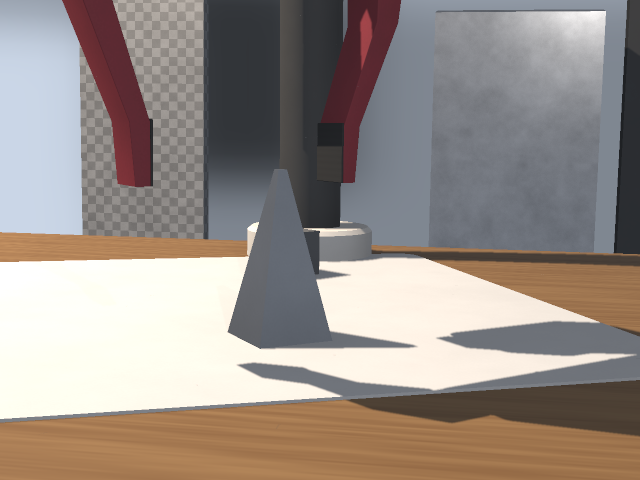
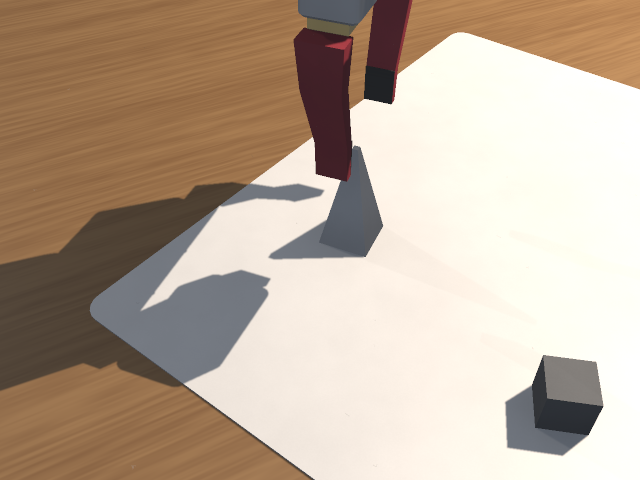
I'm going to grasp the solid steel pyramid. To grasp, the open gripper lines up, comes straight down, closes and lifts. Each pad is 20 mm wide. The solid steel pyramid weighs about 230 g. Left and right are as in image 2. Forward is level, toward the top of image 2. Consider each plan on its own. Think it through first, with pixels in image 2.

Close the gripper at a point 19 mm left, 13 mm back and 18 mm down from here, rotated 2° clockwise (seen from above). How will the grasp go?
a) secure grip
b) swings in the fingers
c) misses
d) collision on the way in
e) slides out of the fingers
Open fingertips: [299, 208] and [350, 135]
Their height above the table: 47 mm
Way in: clear.
Between the pads: nothing. They close 3 mm to the side of it.
Answer: c

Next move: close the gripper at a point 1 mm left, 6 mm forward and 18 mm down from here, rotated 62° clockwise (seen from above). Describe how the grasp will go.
Open fingertips: [291, 156] and [415, 148]
Their height above the table: 48 mm
Way in: clear.
Between the pads: nothing. They close 8 mm to the side of it.
Answer: The fingers miss it, and close on air.
